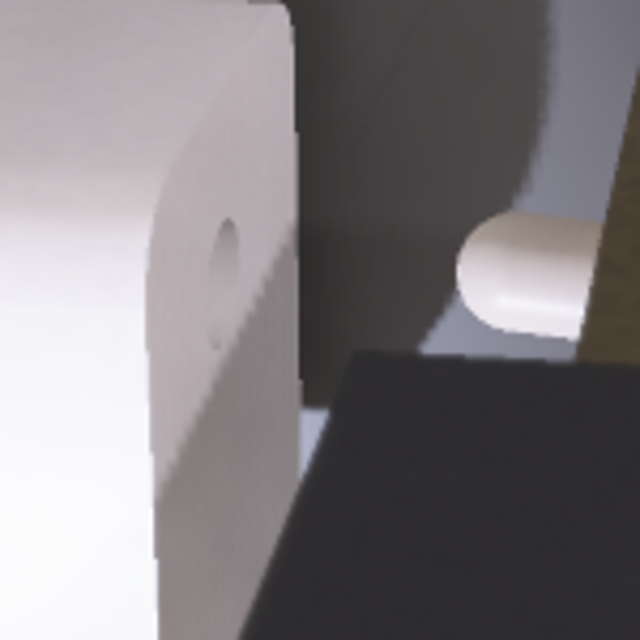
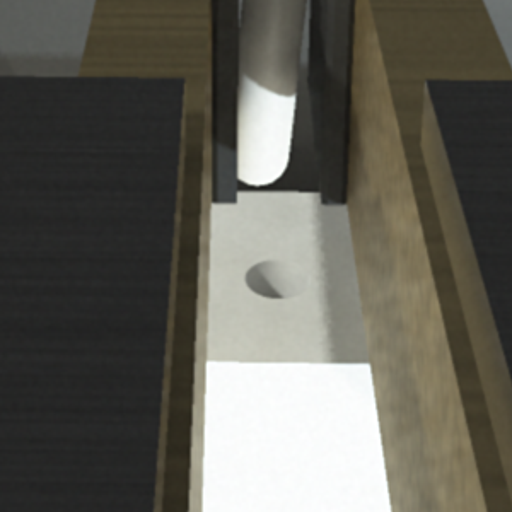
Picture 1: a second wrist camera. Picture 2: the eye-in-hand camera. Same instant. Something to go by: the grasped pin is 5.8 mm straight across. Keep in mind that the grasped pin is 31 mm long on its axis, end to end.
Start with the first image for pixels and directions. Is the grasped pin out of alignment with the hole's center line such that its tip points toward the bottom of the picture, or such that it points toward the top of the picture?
Up
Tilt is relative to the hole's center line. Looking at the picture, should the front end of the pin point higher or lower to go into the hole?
lower
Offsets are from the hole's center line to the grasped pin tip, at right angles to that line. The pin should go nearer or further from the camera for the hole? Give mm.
Further, 2.2 mm.
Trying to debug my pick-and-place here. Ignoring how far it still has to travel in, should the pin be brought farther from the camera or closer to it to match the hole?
Farther
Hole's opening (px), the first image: (222, 283)
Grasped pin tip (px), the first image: (459, 263)
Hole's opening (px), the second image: (277, 279)
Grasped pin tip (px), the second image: (254, 179)
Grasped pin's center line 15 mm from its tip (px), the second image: (270, 37)
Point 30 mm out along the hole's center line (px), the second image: (283, 1)
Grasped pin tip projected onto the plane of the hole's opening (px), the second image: (253, 285)
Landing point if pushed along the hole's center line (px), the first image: (215, 251)
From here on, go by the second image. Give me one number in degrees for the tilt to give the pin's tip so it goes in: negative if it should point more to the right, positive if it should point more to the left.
-5°
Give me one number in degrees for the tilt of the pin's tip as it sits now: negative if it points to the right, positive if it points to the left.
+5°
